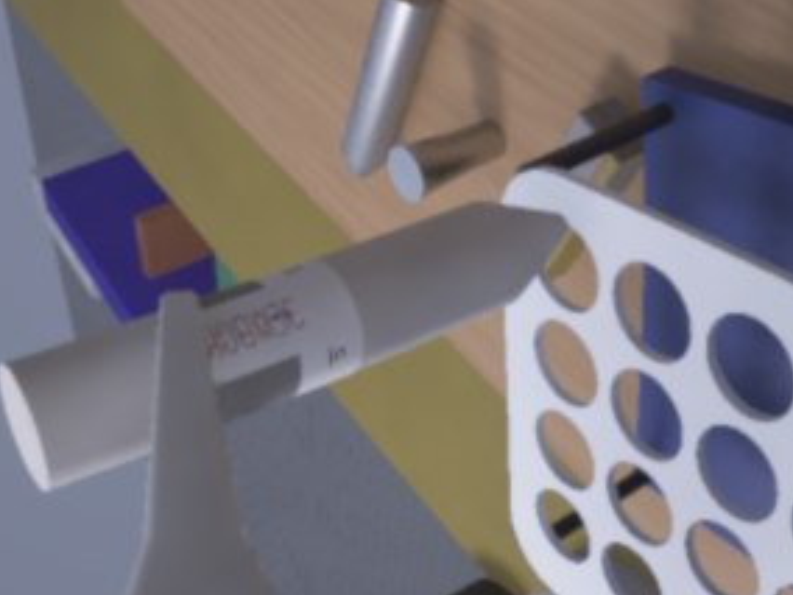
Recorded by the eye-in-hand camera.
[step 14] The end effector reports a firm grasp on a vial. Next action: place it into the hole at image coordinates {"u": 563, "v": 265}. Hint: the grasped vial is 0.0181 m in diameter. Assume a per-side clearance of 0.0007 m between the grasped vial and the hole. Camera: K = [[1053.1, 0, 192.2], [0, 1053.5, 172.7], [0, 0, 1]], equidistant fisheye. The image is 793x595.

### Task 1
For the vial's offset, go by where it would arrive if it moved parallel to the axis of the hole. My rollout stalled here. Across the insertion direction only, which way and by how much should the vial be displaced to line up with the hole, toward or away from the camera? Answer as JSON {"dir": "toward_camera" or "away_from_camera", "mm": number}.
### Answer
{"dir": "away_from_camera", "mm": 14}

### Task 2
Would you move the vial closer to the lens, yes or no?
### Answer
No

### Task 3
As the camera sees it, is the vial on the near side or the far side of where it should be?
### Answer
the near side

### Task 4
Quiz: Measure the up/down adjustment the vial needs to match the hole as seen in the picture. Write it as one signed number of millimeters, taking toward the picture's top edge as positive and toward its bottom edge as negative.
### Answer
-7 mm

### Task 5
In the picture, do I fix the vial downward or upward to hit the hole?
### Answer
Fix it downward in the picture.

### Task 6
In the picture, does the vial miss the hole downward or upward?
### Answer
It misses upward in the picture.

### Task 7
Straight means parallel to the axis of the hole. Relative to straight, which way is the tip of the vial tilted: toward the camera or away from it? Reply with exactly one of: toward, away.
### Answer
away

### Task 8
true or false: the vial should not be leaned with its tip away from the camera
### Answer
true

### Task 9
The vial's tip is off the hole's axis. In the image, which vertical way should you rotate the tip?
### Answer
Up
